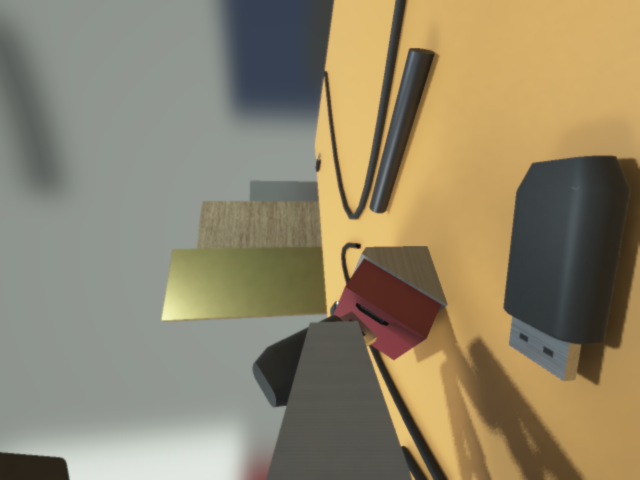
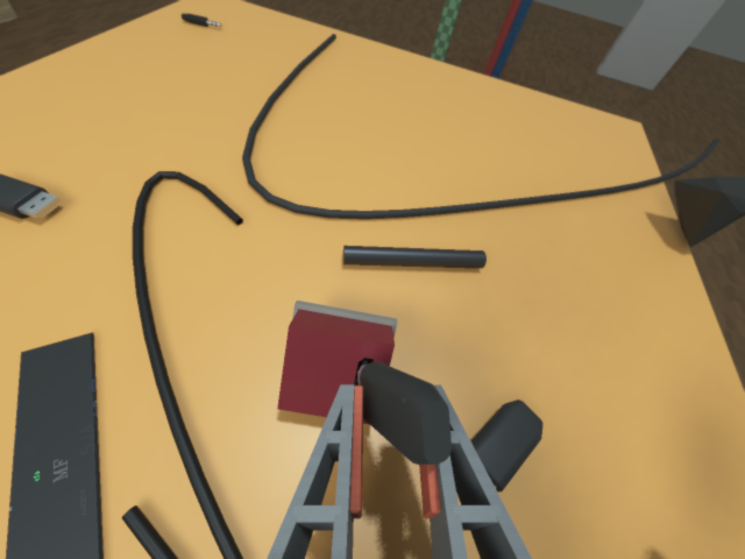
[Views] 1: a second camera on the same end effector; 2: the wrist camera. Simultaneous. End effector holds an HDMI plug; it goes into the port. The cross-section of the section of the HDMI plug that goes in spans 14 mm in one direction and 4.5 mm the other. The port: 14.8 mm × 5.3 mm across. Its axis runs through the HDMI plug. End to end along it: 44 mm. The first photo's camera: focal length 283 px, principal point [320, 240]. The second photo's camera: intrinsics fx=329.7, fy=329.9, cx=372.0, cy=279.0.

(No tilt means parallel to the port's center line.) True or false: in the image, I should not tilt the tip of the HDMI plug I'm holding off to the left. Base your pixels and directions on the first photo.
False

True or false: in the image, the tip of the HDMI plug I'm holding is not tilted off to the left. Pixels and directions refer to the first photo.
True

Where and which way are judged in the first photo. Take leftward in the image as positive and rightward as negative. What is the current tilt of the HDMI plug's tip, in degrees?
-22°

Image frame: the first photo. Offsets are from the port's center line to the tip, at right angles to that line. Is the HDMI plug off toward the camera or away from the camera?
toward the camera

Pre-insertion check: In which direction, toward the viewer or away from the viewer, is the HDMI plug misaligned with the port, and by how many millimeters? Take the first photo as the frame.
Toward the viewer, 1 mm

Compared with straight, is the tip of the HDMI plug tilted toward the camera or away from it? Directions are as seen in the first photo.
The tip is tilted 21° away from the camera.

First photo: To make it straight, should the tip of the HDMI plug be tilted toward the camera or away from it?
The tip should be tilted 21° toward the camera.

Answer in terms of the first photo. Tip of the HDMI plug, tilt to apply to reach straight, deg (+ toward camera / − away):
21°

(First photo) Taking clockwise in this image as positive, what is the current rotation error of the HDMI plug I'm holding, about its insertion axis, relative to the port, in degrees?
-11°
